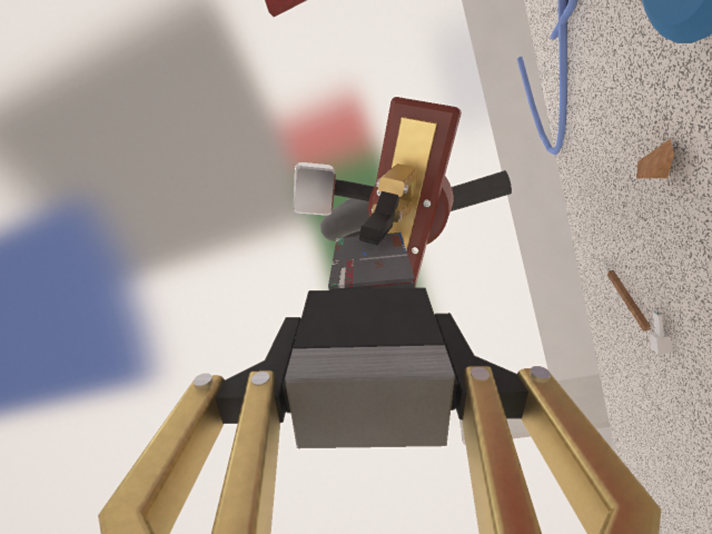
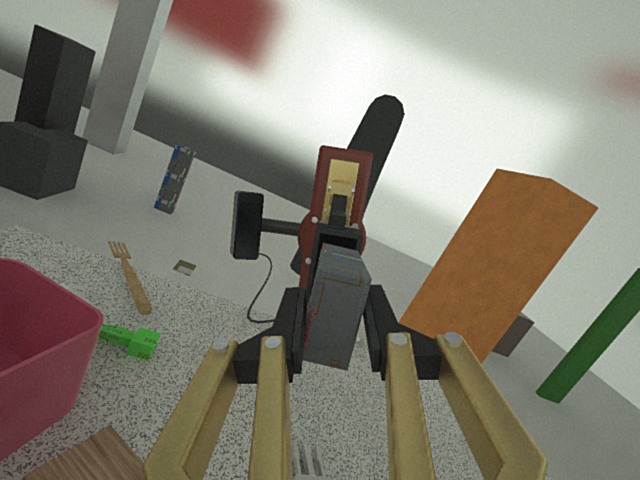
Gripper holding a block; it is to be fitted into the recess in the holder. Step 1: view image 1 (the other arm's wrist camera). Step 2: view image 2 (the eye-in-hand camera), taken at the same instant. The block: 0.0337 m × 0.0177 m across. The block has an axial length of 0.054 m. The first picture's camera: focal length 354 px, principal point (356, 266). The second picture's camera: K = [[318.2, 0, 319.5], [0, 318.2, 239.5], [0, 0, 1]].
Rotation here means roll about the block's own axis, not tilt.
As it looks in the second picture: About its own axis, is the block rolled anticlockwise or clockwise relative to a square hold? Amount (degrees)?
clockwise, 15.6°
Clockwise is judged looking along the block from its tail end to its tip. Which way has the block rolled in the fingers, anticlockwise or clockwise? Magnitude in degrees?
clockwise, 15.6°
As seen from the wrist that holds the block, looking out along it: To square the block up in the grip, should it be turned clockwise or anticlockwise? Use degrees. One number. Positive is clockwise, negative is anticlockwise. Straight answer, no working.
-15.6
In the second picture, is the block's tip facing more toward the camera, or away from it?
away
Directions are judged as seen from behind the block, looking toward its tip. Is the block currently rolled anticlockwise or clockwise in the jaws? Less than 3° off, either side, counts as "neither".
clockwise
